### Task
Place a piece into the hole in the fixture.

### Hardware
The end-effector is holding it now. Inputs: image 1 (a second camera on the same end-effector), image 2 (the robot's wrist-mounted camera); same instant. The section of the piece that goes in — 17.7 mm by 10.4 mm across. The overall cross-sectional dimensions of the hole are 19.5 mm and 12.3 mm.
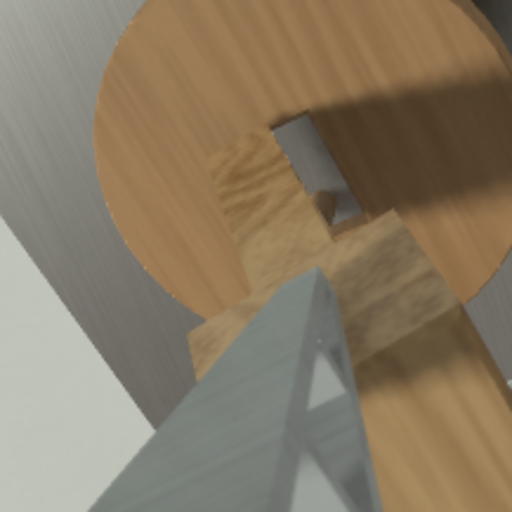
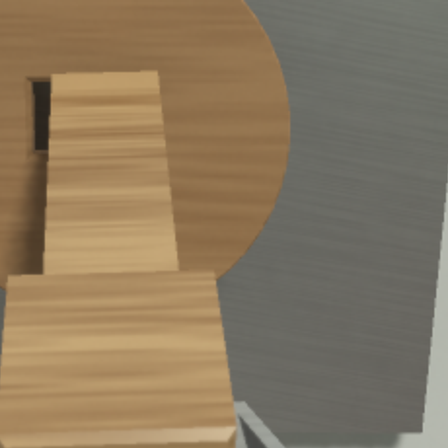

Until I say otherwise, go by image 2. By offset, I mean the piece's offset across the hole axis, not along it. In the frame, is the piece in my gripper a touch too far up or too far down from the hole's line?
up
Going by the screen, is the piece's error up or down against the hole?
The error is up on the screen.
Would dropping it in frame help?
Yes
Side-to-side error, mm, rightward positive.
3.5 mm
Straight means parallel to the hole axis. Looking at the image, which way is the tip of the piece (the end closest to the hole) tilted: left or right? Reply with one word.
left
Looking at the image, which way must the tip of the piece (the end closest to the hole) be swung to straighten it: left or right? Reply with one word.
right
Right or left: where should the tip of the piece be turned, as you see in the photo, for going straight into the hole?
right
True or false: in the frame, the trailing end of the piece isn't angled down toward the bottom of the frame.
False
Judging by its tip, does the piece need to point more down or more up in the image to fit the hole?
down
